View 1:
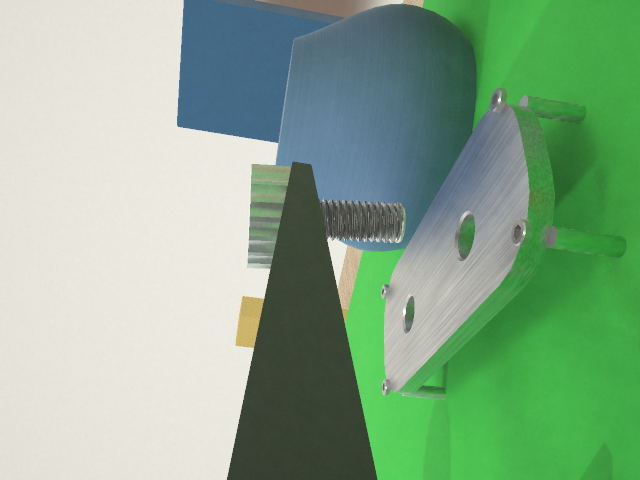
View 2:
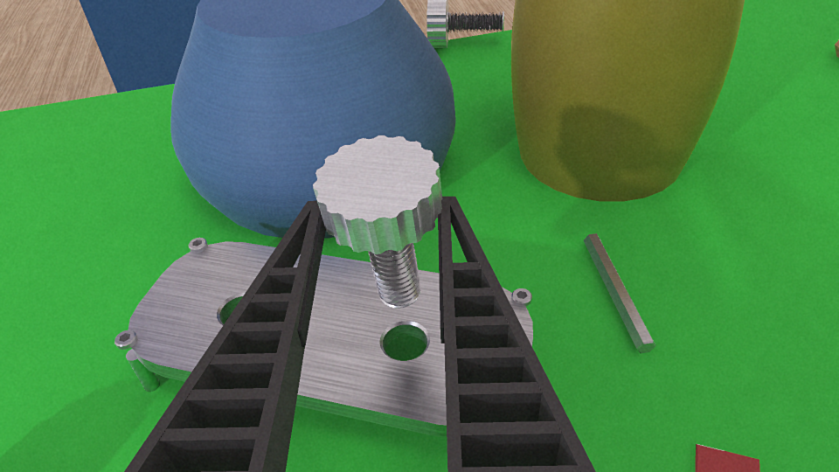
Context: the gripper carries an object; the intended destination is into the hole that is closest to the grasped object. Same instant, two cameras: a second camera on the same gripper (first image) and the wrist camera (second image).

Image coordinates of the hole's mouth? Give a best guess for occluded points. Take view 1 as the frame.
(464, 235)
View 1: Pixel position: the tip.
(400, 223)
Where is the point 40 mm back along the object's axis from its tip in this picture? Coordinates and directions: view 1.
(260, 216)
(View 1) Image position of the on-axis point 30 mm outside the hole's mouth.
(363, 221)
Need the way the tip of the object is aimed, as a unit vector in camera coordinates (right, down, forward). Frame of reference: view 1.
[0.99, 0.04, 0.15]
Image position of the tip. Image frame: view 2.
(400, 292)
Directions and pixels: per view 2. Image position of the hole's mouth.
(404, 340)
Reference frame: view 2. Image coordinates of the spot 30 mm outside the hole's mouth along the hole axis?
(397, 268)
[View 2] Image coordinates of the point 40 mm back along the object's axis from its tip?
(378, 185)
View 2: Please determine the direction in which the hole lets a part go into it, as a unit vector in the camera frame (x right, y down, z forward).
[0.05, 0.74, 0.67]
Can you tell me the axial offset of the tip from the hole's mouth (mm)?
19.1 mm
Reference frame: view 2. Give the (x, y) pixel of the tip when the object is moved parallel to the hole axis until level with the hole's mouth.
(404, 336)
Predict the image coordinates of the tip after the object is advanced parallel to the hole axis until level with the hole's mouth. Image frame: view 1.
(463, 232)
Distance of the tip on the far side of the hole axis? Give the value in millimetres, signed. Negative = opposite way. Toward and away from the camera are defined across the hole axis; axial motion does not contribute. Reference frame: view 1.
1.3
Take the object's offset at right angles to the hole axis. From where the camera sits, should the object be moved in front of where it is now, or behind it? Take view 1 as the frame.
in front
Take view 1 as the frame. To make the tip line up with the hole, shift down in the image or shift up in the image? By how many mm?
down, 0.9 mm
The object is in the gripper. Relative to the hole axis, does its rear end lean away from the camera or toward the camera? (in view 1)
toward
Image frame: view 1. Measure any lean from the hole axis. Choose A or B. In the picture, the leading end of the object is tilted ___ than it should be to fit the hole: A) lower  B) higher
B
